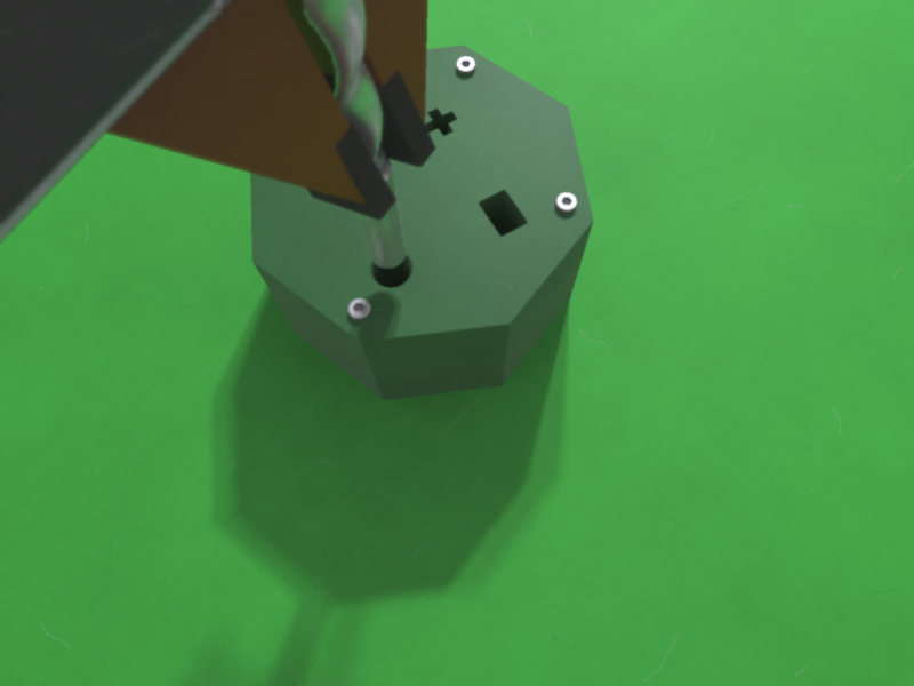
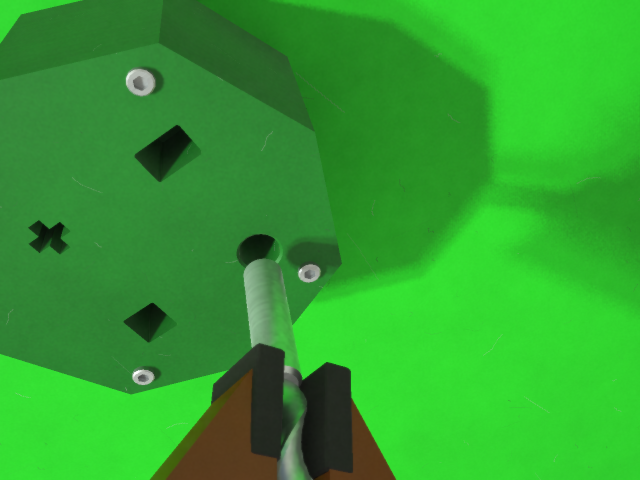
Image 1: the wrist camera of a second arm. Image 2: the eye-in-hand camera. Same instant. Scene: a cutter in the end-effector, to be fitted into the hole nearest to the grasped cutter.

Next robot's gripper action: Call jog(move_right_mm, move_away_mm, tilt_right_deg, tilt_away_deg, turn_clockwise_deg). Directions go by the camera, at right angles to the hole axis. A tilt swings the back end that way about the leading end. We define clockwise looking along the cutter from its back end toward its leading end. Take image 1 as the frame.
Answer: jog(-0.3, 0.0, 0, 0, 0)
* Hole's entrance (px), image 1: [391, 269]
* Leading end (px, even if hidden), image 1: [388, 253]
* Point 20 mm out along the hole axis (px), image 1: [381, 228]
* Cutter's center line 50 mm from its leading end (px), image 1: [358, 116]
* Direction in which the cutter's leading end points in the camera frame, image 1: [0.02, 0.37, 0.93]
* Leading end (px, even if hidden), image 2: [262, 271]
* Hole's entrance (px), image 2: [259, 252]
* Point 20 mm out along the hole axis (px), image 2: [268, 306]
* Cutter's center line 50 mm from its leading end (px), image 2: [290, 450]
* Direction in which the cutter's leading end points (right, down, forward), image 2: [-0.17, -0.57, 0.81]
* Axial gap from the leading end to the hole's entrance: 8.0 mm
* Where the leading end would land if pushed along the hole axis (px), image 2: [259, 251]
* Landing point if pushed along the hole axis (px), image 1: [392, 269]
